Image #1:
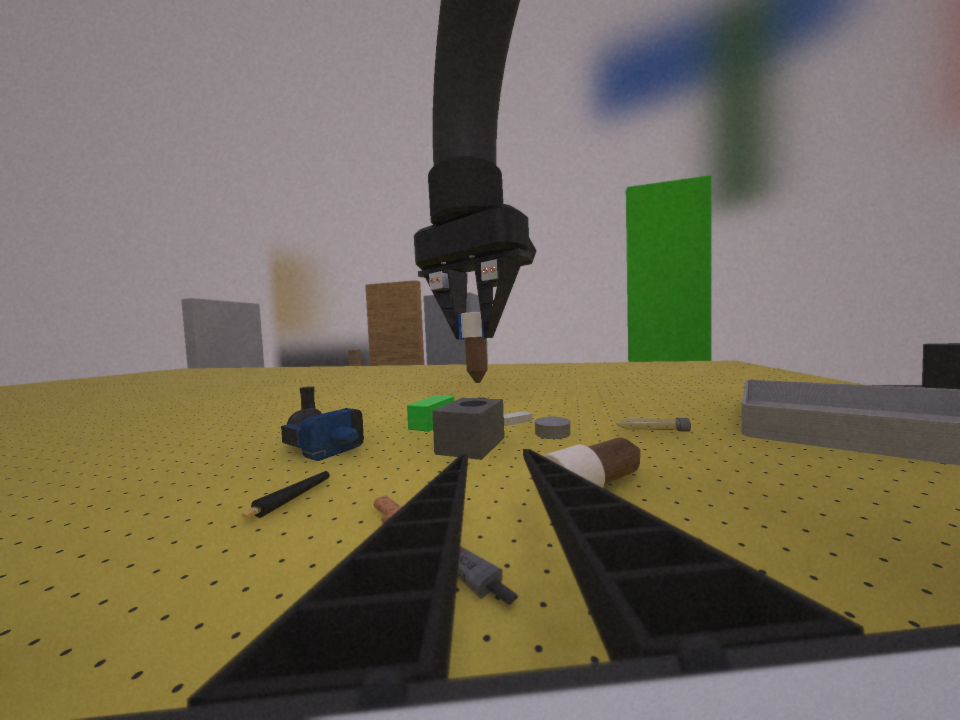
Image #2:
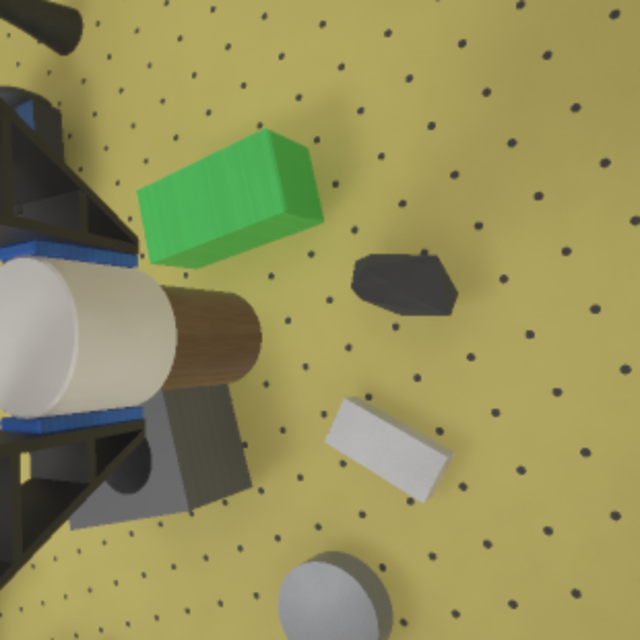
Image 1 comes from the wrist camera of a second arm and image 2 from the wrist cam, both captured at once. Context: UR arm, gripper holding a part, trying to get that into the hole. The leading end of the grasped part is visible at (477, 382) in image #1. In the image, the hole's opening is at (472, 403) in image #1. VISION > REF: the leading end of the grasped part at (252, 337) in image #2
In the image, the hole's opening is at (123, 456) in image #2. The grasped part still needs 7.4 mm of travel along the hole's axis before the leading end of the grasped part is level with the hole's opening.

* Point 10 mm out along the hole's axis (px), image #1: (472, 391)
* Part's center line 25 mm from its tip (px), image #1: (476, 357)
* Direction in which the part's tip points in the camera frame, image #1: [0.05, 1.00, 0.04]
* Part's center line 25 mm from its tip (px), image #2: (189, 337)
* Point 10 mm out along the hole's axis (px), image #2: (99, 462)
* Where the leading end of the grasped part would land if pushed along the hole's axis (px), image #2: (267, 337)
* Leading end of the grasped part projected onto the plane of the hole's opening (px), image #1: (478, 390)

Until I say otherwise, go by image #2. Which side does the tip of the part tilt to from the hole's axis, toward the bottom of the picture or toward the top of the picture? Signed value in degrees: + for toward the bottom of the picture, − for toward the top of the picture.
1

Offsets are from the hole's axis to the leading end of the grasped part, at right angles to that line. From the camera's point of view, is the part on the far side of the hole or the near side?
The near side

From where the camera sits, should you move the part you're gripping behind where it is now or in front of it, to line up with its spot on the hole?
Behind

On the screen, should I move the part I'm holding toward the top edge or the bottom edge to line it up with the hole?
bottom

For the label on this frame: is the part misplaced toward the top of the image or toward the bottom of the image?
Top
